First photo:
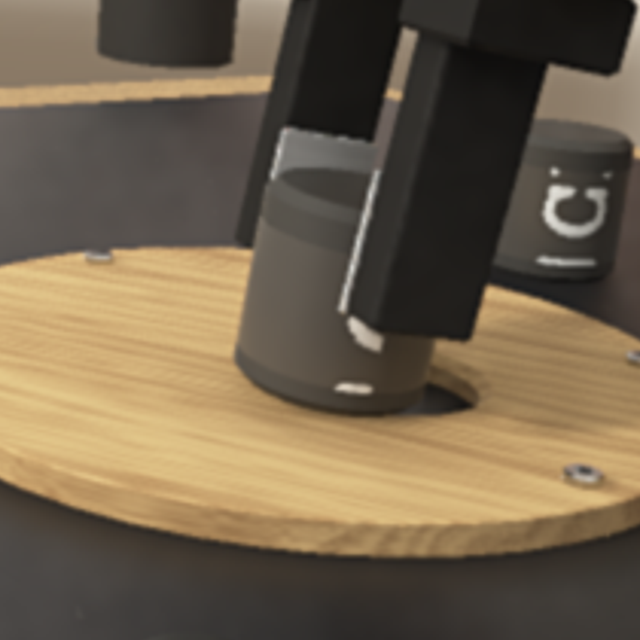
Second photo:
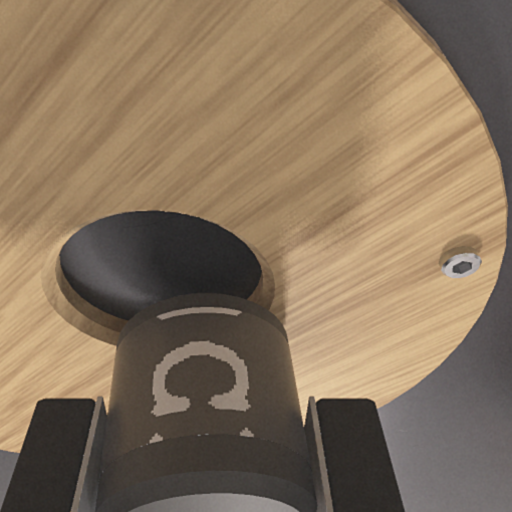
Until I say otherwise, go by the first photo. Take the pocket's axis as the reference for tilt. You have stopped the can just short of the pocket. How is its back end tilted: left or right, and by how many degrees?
Right, 5°
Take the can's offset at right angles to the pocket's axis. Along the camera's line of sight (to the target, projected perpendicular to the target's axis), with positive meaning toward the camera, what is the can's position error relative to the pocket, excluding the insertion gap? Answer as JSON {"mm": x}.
{"mm": 13.1}
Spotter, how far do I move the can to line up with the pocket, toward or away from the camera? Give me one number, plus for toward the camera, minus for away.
-13.1 mm
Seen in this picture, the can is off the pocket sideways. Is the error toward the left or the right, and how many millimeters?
Toward the left, 8.5 mm
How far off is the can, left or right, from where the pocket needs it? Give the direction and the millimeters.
8.5 mm left
